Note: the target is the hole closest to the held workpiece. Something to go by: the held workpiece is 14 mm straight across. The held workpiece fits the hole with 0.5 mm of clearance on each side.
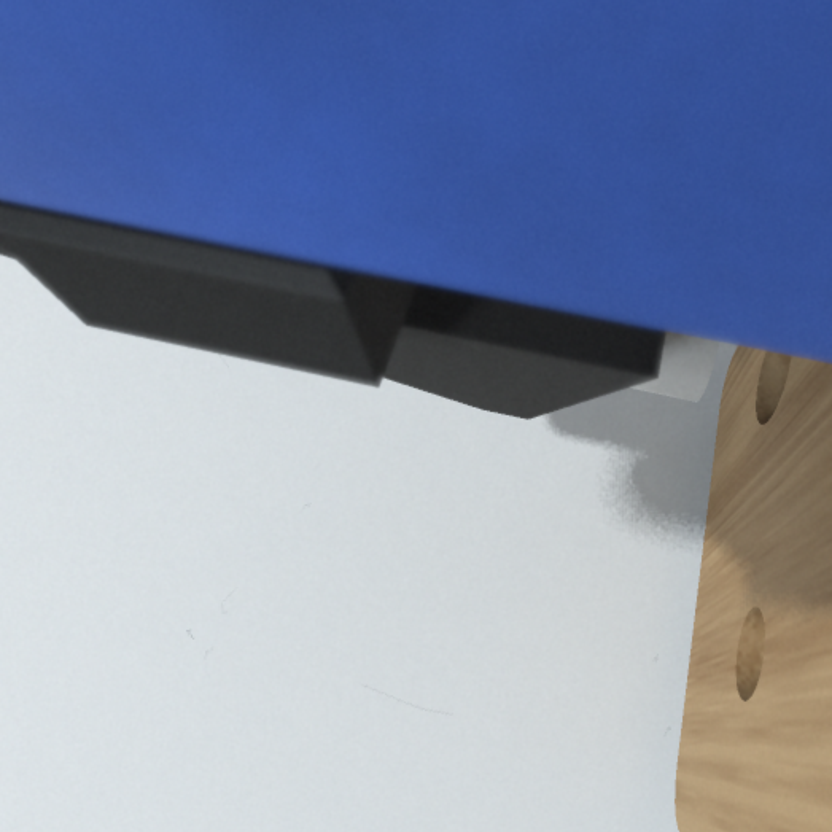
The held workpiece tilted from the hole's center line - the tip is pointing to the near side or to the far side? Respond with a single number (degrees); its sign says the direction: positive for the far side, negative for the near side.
2
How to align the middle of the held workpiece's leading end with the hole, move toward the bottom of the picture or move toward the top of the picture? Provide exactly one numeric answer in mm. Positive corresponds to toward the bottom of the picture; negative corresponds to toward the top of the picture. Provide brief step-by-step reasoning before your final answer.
Tip at [707, 353], hole at [773, 371]
Gap along the axis ≈ 9.4 mm
Pushed straight in, it lands at [774, 366]
Its miss has a component of 5.2 px toward the top of the picture
Scale that way ≈ 7.31 px/mm
Offset = 5.2 / 7.31 = 0.7 mm
Answer: 0.7
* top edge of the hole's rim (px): [786, 318]
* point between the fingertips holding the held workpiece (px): [523, 346]
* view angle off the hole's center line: 76°
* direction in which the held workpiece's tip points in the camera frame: [0.98, 0.22, -0.05]
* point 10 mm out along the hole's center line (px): [701, 357]
